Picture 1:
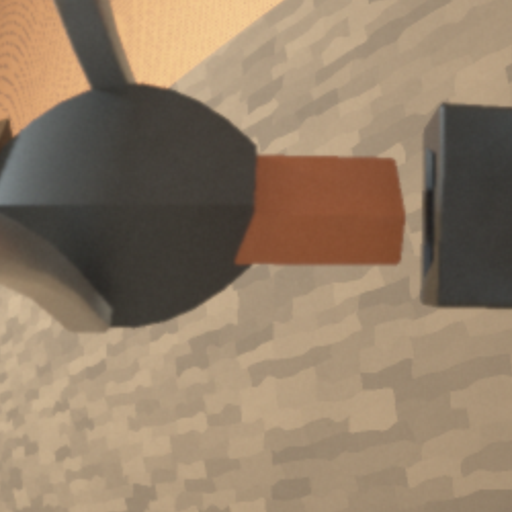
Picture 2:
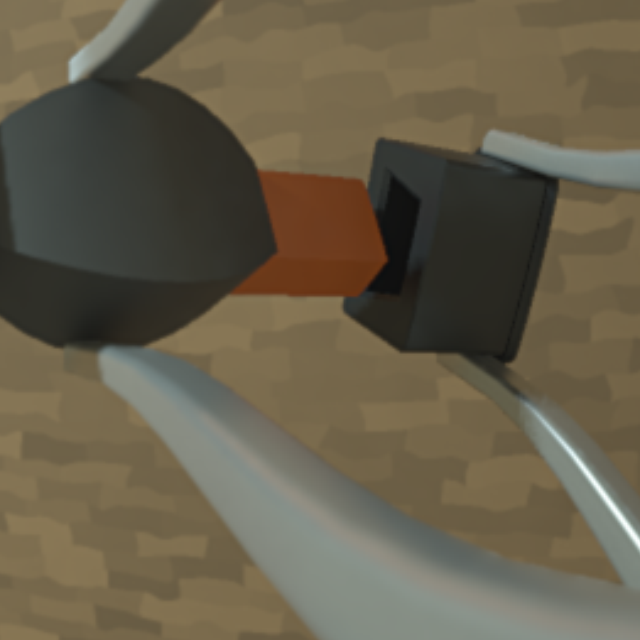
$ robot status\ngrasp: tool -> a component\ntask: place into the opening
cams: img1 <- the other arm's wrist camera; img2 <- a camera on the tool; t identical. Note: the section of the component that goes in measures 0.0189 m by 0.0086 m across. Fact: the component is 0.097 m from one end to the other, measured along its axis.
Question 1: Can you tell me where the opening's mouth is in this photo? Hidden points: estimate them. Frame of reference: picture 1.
[429, 209]
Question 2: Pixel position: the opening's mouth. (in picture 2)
[390, 241]
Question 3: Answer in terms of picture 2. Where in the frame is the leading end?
[361, 231]
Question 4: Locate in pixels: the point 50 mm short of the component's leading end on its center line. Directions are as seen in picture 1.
[92, 202]
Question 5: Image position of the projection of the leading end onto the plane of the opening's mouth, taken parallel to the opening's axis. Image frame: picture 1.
[428, 206]
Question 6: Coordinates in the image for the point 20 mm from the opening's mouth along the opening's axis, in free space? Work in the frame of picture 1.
[306, 205]
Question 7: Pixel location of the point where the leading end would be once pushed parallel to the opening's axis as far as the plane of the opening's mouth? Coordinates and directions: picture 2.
[385, 234]
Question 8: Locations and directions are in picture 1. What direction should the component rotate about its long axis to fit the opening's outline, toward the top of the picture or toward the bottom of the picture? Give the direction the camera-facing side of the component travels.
down
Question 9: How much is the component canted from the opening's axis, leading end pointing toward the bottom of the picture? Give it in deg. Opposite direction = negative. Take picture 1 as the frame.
-1
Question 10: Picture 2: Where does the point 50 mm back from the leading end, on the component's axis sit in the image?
[83, 217]
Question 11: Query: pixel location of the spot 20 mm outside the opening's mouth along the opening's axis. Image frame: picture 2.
[291, 231]
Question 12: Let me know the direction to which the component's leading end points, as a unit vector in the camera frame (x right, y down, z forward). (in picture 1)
[0.99, 0.01, 0.14]
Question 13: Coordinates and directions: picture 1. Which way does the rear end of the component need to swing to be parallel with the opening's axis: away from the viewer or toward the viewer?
away
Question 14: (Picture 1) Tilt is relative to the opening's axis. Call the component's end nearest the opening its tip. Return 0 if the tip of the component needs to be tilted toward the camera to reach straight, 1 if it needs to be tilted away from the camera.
0
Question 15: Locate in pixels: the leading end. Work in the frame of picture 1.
[397, 205]
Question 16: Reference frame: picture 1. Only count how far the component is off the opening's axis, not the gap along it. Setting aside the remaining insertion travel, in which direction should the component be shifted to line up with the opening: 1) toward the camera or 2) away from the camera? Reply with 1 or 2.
1
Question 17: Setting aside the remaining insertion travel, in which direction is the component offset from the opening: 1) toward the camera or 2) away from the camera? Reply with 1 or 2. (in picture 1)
2
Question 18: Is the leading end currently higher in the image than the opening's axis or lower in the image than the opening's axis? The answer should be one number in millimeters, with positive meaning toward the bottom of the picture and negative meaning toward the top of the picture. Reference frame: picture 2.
-1
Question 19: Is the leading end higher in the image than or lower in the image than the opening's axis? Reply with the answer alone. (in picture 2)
higher
